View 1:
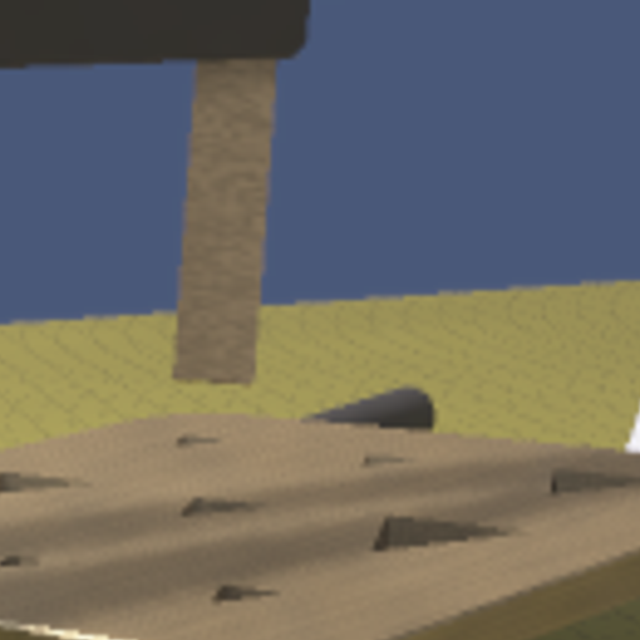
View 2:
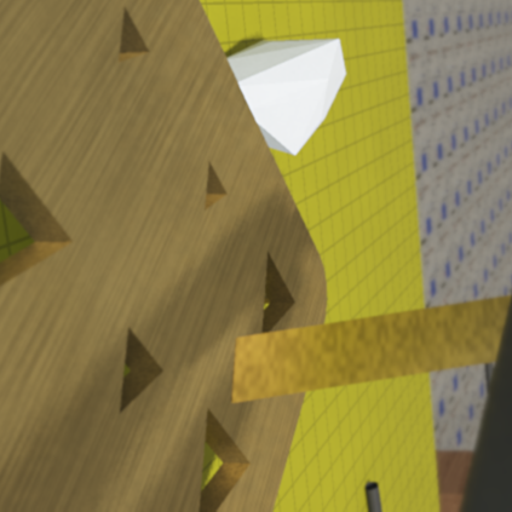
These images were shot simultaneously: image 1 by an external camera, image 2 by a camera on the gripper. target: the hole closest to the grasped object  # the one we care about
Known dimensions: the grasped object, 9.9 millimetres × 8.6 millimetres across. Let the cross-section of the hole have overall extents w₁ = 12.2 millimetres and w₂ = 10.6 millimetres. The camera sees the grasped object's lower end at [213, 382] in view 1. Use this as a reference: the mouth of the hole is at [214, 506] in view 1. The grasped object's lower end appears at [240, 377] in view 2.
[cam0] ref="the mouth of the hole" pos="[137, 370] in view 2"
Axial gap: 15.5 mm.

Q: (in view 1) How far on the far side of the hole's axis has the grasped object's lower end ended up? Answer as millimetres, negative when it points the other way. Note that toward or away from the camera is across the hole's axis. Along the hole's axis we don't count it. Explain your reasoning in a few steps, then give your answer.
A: View 1: tip at [213, 382], hole at [214, 506]
View 2: tip at [240, 377], hole at [137, 370]
Let g be the gap along the axis, d the offset away from view 1's camera, and s the offset to the right in view 1
s ≈ 0.4 mm
In view 1 it looks 15.0 mm out along the axis: 0.98 g + 0.19 d = 15.0
In view 2 it looks 1.0 mm across the axis (down is positive): -0.99 d - 0.15 s = 1.0
Solving: g = 15.5 mm, d = -1.1 mm
Final answer: -1.1

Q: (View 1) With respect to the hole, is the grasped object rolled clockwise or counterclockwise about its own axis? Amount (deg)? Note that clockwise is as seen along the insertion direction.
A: Clockwise, 21°

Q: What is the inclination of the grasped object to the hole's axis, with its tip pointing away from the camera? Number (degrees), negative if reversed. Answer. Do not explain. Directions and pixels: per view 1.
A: -8

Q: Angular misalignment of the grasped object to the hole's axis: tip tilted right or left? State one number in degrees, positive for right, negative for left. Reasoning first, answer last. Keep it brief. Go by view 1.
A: Tip at [213, 382]
30 mm back along its center line: [231, 139]
If it were straight, that would be at [204, 138]
The difference has a component of 27.0 px right
At about 8.16 px/mm, that's 27.0 / 8.16 = 3.3 mm
Its tail end leans asin(3.3 / 30) = 6° that way, so its tip points left
Final answer: -6
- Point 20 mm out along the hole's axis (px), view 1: [208, 345]
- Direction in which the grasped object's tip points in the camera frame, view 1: [-0.07, 0.99, -0.09]
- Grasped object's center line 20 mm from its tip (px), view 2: [377, 356]
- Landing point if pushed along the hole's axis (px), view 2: [139, 376]
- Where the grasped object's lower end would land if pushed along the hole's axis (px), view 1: [217, 508]

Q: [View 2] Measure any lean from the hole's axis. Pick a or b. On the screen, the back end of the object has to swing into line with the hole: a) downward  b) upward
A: a

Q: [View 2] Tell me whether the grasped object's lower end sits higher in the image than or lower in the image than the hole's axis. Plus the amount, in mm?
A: Lower, 1.0 mm

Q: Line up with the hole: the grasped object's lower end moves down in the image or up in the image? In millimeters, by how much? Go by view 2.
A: Up, 1.0 mm

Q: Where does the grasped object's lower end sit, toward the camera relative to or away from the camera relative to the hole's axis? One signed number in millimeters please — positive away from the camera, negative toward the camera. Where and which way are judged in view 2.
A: +0.5

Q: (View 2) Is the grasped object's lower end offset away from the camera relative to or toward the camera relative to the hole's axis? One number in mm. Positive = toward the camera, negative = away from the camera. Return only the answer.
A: -0.5
